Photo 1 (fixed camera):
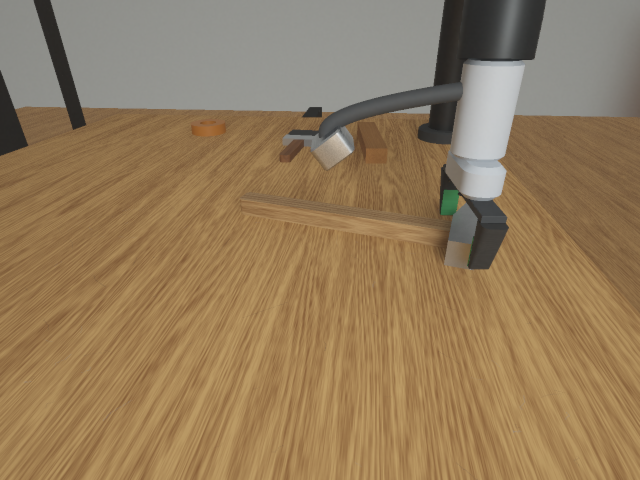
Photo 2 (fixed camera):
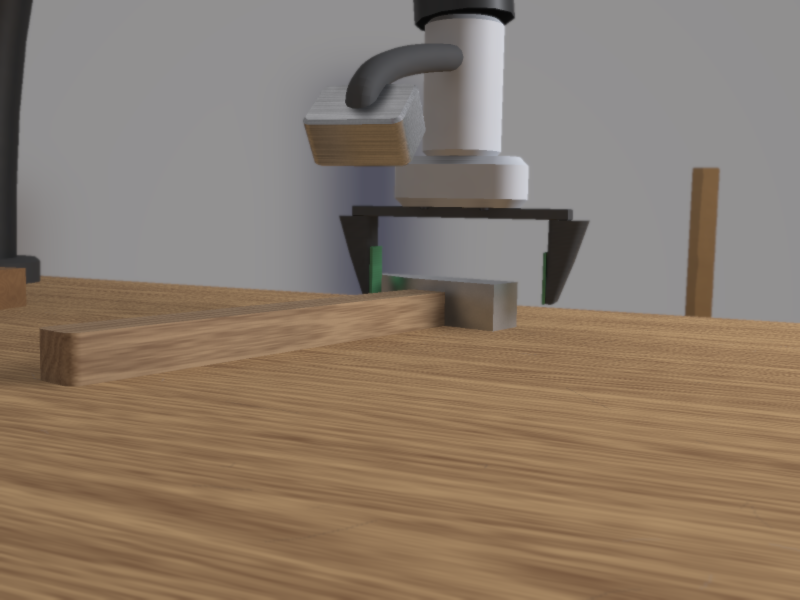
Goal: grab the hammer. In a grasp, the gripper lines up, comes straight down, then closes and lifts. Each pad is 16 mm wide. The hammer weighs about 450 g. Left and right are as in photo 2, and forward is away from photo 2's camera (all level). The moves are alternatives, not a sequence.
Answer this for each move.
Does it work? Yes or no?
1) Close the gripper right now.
Yes
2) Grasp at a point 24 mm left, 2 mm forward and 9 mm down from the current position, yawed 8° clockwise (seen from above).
No
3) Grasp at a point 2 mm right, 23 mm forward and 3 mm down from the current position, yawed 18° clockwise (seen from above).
No
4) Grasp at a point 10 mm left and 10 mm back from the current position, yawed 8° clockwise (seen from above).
Yes
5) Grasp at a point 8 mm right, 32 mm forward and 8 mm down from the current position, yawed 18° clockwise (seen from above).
No
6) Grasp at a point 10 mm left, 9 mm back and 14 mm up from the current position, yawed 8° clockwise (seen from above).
No
